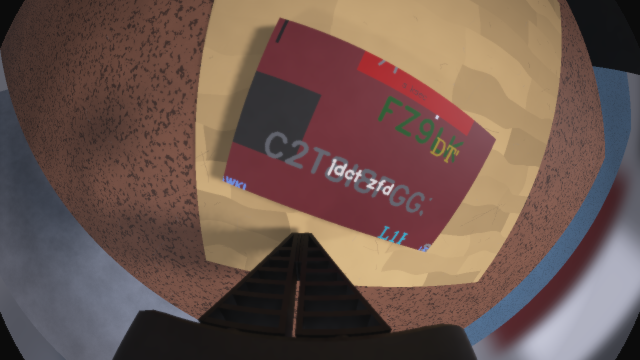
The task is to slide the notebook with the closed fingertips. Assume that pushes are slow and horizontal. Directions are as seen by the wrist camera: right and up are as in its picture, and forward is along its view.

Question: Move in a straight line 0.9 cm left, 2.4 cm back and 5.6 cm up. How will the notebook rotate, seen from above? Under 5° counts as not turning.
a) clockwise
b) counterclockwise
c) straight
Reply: a
